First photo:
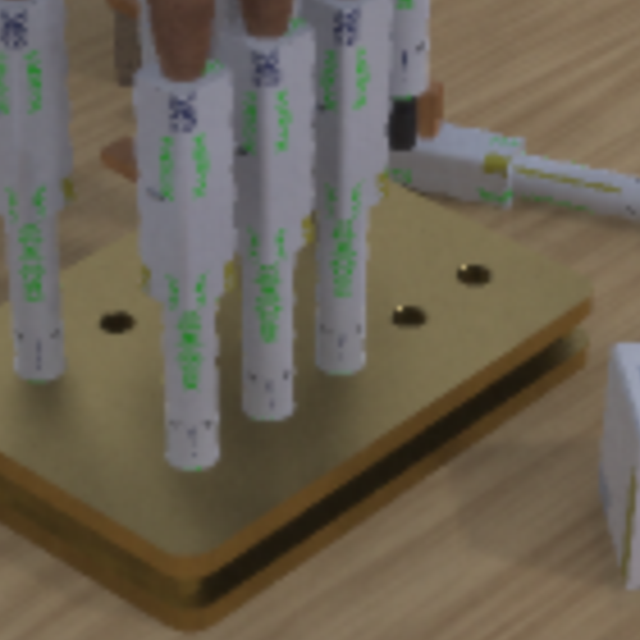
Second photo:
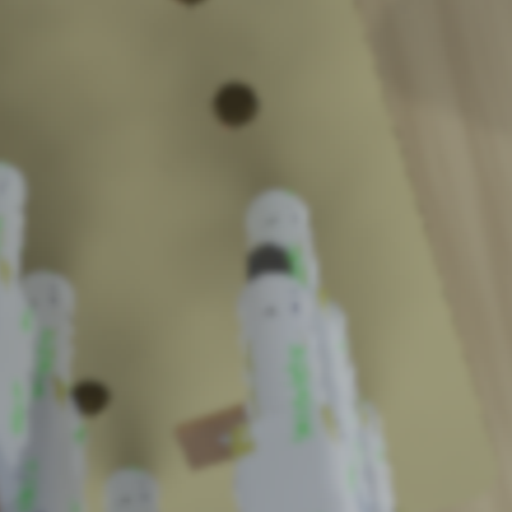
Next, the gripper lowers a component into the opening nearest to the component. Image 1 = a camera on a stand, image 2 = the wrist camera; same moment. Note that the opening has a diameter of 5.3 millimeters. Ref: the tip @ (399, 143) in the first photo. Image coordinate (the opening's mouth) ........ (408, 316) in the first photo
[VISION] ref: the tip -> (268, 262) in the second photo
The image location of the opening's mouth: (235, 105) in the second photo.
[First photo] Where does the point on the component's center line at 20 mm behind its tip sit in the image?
(402, 11)

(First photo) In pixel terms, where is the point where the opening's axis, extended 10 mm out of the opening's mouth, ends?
(410, 258)

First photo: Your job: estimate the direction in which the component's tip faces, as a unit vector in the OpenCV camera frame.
[-0.04, 0.78, 0.62]

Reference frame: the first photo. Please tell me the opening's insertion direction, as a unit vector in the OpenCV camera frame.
[-0.05, 0.78, 0.62]

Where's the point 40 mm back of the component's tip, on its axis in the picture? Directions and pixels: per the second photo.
(296, 486)

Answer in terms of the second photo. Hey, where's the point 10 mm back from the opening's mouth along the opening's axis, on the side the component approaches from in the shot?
(239, 142)

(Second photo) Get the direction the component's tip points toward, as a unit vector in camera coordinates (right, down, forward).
[-0.03, -0.63, 0.78]

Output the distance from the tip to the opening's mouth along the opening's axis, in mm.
31 mm

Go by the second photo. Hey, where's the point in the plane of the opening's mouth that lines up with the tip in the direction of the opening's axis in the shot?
(252, 134)

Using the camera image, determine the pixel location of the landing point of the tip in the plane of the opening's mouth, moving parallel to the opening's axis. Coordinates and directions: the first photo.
(393, 329)

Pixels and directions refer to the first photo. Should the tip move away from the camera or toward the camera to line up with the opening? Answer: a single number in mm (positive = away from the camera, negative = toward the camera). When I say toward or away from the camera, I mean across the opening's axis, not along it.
3

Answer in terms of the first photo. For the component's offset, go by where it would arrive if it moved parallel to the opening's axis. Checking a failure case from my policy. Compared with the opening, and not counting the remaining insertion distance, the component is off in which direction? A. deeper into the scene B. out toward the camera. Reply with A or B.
B

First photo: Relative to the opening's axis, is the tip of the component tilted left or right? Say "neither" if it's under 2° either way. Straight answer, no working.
neither
